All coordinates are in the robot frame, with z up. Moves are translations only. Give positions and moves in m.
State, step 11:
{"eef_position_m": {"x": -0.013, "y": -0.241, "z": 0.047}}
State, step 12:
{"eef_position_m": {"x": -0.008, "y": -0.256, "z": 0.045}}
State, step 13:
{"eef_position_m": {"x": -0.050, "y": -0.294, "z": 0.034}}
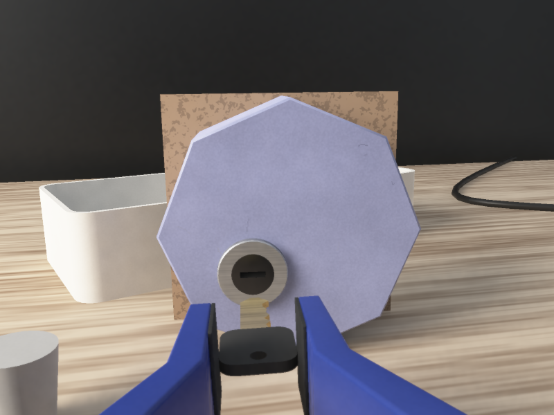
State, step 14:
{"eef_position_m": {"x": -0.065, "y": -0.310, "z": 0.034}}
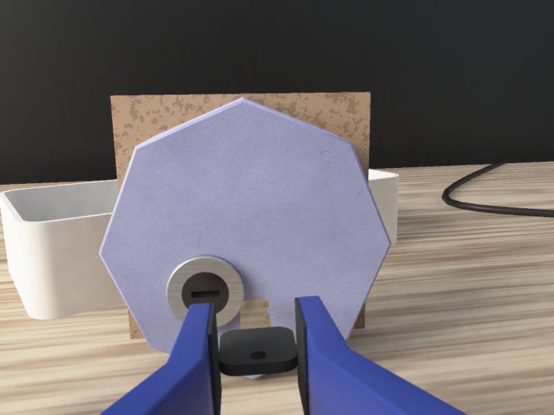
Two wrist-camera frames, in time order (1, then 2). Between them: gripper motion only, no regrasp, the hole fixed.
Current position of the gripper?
{"x": -0.065, "y": -0.310, "z": 0.034}
